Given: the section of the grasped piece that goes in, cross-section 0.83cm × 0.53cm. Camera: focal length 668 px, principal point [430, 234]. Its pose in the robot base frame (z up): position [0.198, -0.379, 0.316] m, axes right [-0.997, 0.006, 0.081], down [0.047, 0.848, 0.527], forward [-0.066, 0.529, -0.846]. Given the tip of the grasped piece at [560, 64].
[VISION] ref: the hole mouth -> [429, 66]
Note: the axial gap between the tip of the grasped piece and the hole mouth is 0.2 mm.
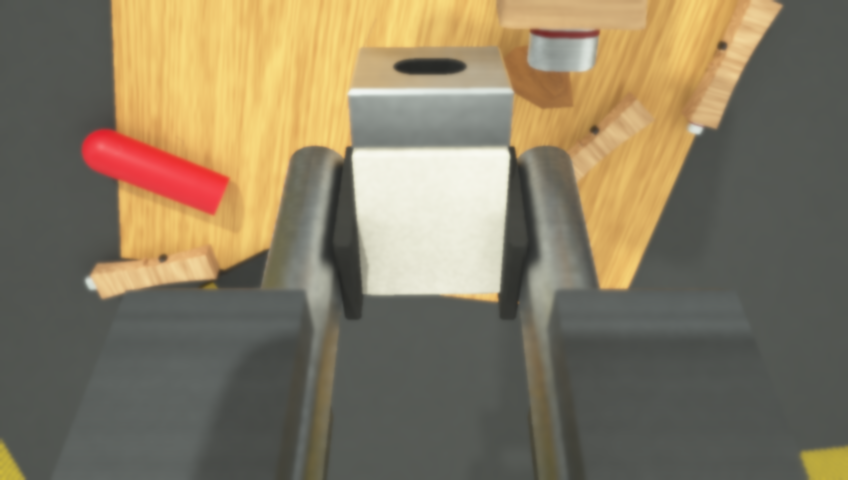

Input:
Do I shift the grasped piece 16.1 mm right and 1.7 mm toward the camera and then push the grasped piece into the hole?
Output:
No. That move goes the wrong way. Turn the grasped piece 3° counterclockwise, as seen from its tail end. Shift the grasped piece 16.1 mm left and 1.7 mm toward the camera. Then guide it straight in.
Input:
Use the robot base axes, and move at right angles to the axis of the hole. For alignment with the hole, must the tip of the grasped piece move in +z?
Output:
No
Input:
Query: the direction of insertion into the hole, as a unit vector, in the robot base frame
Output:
[0.00, 1.00, -0.03]
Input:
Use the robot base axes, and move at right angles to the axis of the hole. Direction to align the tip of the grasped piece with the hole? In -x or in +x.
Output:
+x
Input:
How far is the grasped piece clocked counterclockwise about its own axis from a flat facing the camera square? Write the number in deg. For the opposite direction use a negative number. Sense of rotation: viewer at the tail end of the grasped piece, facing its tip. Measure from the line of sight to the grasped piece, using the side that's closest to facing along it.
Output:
9
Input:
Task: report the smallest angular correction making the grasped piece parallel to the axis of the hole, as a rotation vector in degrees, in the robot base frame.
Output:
[0, 0, 0]
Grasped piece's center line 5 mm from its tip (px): [565, 23]
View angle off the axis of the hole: 70°
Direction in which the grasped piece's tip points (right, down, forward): [0.00, 0.83, 0.55]
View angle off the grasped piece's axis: 71°
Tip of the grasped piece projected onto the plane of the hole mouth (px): [560, 65]
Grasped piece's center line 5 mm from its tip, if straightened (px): [565, 23]
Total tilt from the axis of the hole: 0°
